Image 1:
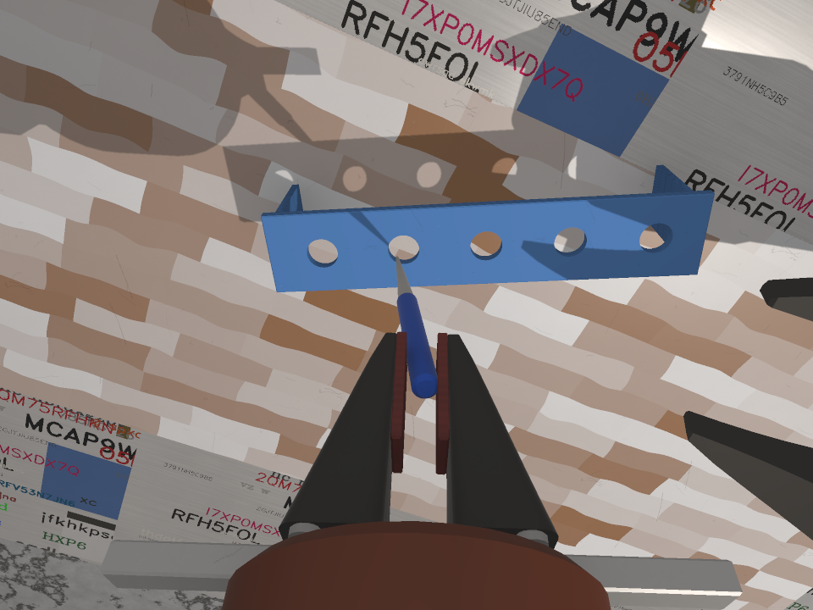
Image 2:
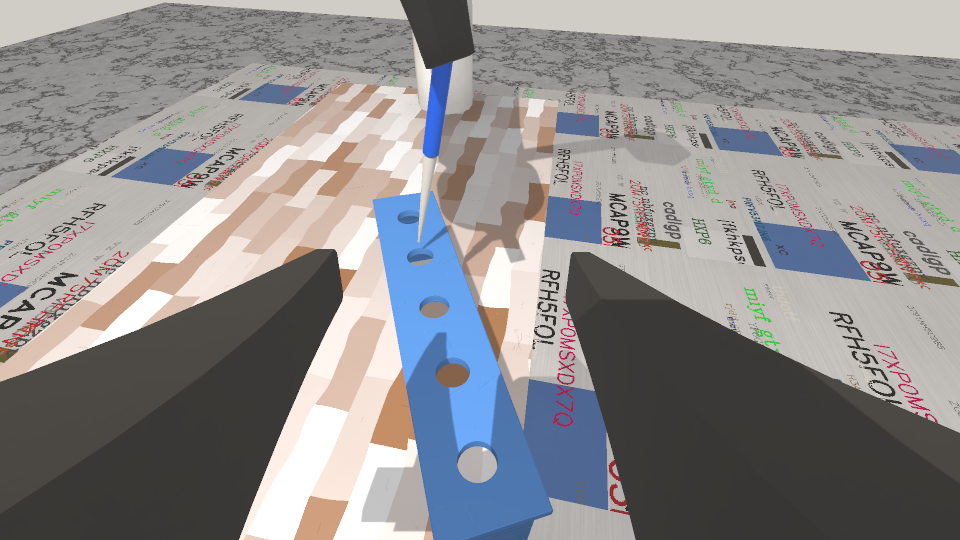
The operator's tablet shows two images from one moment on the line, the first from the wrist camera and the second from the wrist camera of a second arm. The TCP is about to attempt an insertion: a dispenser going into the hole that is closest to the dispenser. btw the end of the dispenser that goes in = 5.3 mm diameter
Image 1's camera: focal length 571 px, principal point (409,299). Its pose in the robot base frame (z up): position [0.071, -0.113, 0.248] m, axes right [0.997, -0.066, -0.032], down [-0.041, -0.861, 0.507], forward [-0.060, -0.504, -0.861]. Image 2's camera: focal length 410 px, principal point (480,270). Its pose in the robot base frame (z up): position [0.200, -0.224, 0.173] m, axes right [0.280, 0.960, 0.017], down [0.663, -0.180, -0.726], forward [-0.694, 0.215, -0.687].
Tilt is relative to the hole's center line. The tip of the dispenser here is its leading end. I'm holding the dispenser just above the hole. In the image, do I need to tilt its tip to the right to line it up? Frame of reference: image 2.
Yes

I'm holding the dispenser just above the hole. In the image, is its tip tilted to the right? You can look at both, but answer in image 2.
No

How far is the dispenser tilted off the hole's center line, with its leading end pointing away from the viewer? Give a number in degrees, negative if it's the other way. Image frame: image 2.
6

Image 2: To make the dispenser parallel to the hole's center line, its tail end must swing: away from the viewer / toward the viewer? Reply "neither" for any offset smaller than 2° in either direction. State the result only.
Away

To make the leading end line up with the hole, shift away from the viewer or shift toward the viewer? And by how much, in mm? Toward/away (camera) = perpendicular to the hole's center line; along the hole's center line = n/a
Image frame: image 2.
Toward, 2.2 mm

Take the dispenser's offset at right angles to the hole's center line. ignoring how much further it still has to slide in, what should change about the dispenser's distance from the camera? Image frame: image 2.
make it closer

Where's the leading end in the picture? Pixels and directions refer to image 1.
(397,257)

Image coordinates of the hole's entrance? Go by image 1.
(403,249)

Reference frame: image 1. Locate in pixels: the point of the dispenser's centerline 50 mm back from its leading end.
(407,305)

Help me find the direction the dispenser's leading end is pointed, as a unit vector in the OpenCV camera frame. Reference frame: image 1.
[-0.08, -0.36, 0.93]

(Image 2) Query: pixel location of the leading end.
(418,241)

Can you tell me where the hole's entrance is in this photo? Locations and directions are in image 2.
(420,256)

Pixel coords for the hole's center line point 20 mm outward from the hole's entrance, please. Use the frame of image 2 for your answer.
(416,221)

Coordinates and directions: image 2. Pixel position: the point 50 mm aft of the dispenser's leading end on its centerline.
(431,145)

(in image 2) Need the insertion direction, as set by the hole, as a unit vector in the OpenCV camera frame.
[-0.02, 0.73, 0.69]

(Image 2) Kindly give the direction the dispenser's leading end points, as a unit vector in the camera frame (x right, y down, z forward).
[-0.20, 0.66, 0.73]

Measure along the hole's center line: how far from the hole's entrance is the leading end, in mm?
7.0 mm

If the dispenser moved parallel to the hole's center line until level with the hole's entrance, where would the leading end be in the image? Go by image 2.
(420,253)

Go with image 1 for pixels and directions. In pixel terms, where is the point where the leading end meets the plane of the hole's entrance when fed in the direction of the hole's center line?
(398,249)

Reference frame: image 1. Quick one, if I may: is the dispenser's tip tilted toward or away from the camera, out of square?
Away

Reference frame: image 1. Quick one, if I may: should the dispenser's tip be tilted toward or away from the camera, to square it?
Toward
